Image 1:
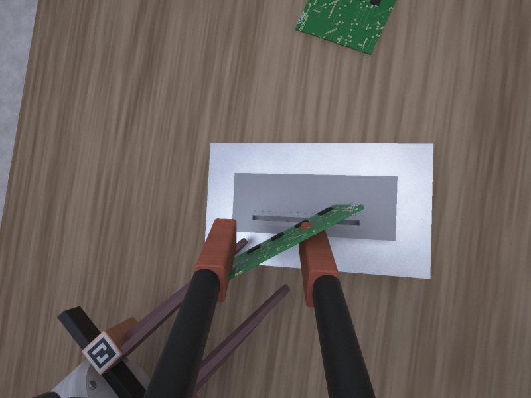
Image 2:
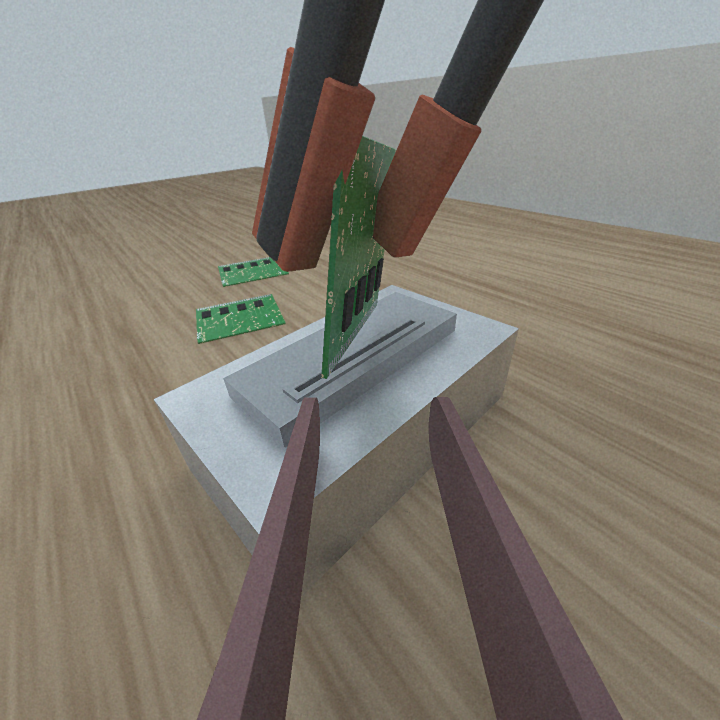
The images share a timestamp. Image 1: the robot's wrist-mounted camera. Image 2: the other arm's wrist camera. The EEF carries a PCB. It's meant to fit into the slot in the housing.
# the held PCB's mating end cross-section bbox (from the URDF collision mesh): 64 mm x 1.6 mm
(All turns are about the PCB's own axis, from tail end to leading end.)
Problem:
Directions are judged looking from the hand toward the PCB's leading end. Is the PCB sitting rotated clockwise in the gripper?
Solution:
No
